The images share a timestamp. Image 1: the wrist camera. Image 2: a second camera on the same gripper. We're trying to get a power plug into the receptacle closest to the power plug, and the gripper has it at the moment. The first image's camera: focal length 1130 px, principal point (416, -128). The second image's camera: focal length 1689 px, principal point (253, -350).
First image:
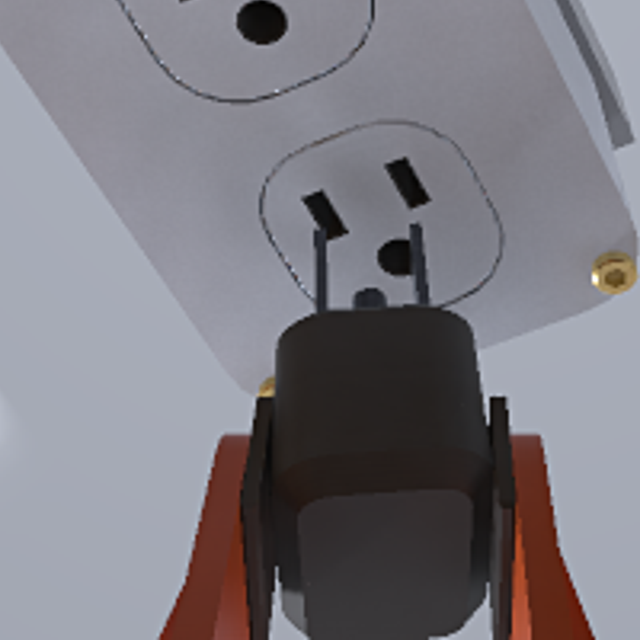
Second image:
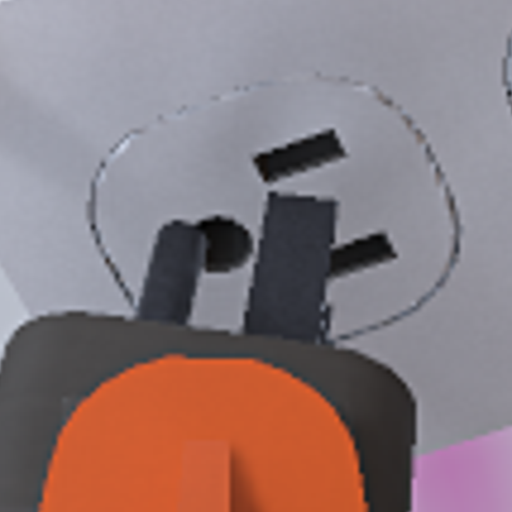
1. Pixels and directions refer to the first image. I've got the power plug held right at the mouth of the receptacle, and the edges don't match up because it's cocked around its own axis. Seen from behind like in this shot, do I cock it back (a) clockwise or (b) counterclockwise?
b
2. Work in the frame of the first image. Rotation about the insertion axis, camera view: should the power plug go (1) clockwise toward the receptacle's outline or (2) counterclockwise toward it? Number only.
2
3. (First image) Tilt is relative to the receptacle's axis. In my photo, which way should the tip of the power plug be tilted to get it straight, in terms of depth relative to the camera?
Away from the camera
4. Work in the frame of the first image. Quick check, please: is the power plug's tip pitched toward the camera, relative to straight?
Yes
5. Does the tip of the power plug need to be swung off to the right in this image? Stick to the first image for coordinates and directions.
Yes.
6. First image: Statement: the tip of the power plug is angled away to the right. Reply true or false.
false
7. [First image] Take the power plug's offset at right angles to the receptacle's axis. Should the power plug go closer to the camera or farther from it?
Closer
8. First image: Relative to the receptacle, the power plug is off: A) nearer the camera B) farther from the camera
B
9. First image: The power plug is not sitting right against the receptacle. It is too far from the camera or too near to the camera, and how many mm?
Too far from the camera, by 2.9 mm.
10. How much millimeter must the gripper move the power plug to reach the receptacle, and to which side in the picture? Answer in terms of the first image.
1.7 mm to the right
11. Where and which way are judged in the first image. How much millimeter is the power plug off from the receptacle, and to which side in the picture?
1.7 mm to the left
